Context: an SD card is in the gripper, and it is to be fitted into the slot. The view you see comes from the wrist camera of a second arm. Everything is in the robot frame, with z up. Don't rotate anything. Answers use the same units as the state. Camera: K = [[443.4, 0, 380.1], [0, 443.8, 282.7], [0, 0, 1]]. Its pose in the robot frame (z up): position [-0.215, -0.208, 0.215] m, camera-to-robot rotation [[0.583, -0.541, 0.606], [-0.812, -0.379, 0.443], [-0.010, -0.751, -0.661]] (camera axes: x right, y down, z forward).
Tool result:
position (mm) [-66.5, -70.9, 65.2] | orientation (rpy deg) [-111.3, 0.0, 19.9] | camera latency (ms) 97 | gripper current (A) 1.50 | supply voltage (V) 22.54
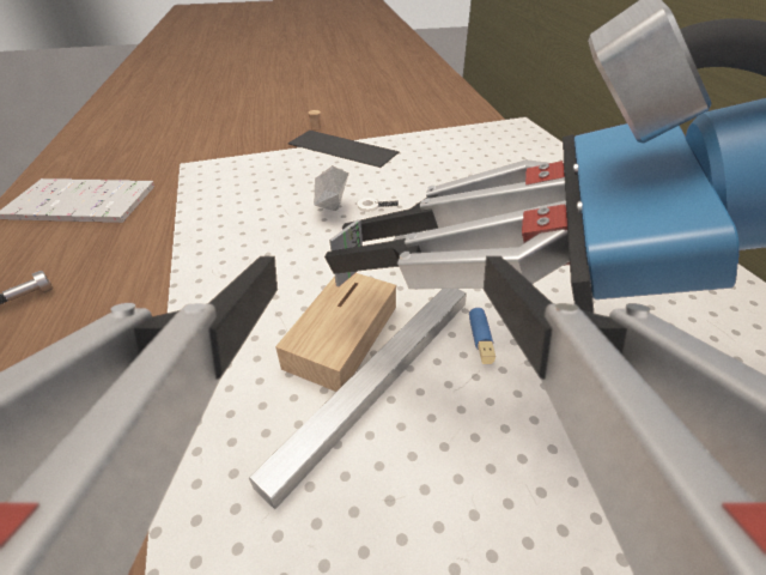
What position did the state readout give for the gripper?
[-66.5, -70.9, 65.2]
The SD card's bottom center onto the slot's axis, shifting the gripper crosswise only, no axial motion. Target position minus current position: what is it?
[7.0, 9.4, 0.0]
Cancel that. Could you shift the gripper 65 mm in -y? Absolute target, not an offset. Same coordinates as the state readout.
[-66.5, -135.9, 65.2]
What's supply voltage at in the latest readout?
22.54 V
